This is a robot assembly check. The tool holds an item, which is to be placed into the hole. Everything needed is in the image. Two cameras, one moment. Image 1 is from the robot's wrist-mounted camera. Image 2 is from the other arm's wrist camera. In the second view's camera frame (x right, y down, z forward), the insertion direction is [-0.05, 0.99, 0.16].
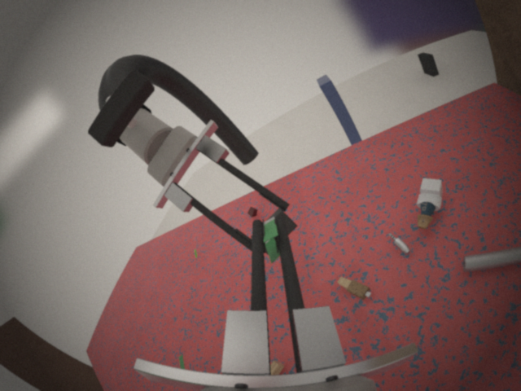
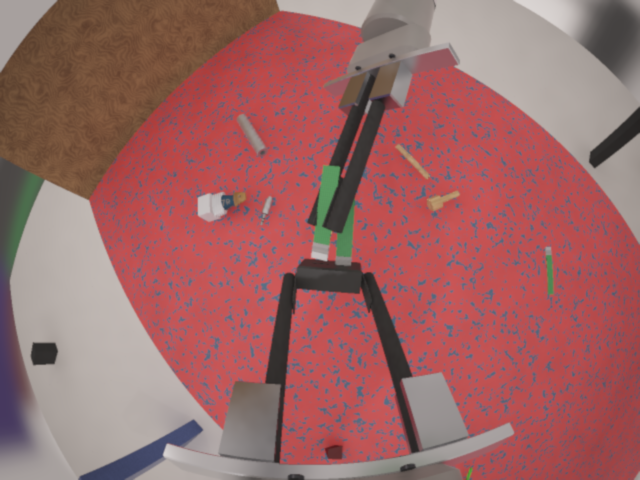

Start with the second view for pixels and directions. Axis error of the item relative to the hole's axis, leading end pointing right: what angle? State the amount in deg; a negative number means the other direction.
-5
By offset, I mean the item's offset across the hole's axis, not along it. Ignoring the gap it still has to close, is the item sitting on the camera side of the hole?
Yes
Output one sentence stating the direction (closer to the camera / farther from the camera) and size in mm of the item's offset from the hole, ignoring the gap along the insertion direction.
The item is 15.0 mm closer to the camera.
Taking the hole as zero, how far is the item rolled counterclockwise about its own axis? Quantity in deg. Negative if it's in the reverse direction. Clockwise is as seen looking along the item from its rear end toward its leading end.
-14
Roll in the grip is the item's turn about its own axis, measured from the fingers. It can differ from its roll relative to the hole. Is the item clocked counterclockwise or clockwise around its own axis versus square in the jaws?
Counterclockwise
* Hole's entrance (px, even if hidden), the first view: (279, 228)
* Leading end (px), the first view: (269, 219)
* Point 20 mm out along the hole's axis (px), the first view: (283, 232)
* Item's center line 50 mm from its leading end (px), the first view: (270, 235)
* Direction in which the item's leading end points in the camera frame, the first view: [0.02, -0.10, 0.99]
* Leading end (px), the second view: (319, 258)
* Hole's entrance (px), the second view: (320, 263)
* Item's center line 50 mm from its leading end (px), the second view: (329, 179)
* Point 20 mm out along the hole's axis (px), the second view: (321, 234)
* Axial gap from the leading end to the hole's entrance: 6.7 mm
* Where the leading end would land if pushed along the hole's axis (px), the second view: (318, 269)
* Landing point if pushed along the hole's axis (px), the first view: (268, 218)
